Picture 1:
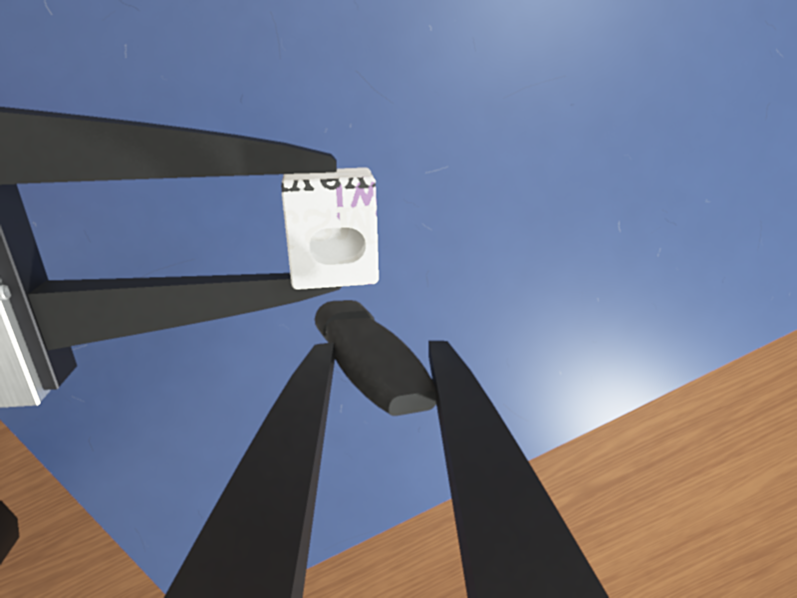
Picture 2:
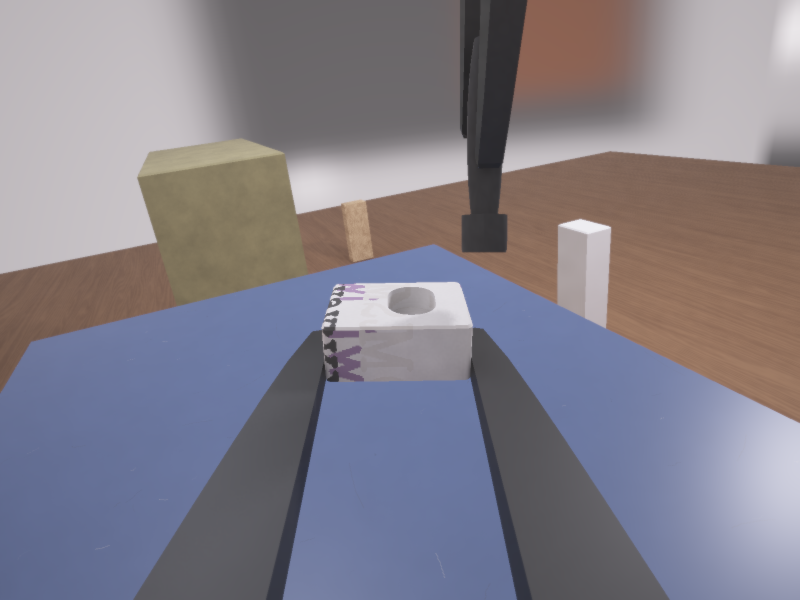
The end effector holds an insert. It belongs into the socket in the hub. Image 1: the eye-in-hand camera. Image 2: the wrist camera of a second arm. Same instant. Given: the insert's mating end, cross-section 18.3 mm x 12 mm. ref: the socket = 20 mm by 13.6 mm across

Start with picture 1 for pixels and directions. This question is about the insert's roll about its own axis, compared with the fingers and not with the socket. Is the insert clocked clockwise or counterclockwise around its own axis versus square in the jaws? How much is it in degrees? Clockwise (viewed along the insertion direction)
10° clockwise
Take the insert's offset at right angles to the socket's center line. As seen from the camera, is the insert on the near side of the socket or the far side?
far
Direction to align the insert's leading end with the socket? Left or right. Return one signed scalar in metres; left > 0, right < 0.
-0.002
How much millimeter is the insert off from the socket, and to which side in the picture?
2 mm to the left
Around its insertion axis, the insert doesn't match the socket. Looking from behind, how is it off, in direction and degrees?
Clockwise by 10°
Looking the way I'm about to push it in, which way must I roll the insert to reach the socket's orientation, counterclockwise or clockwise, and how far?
Counterclockwise, 10°.
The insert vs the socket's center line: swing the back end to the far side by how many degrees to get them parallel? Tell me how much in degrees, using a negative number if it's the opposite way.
-2
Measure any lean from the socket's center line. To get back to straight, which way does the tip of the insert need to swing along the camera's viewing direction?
Away from the camera
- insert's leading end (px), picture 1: (339, 315)
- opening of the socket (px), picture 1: (337, 246)
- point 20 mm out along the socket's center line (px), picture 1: (340, 267)
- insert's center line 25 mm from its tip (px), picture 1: (369, 350)
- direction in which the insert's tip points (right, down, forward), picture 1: [-0.45, -0.39, 0.80]
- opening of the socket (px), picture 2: (411, 299)
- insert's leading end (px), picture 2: (484, 252)
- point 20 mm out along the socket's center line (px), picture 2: (410, 231)
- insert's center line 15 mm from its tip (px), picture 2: (484, 196)
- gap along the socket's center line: 0.014 m
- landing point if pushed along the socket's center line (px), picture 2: (481, 300)
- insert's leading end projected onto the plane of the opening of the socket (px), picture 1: (337, 297)
